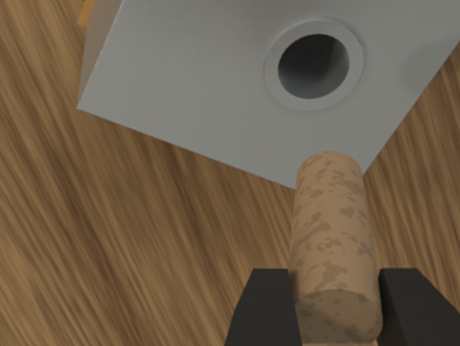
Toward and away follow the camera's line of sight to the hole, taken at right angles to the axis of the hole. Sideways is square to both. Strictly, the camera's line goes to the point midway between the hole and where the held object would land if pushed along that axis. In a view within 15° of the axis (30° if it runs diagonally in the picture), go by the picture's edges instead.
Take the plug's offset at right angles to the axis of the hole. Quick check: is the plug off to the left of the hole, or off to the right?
It's off to the left.
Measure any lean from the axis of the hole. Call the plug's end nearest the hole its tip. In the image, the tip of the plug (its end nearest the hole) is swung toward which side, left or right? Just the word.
right
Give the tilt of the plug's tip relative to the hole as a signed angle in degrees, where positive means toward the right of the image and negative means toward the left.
+7°
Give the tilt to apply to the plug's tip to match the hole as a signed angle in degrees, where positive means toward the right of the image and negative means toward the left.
-7°
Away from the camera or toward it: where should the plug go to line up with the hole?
Toward it
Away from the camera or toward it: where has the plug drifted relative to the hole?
Away from it
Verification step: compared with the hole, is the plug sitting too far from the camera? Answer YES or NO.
YES
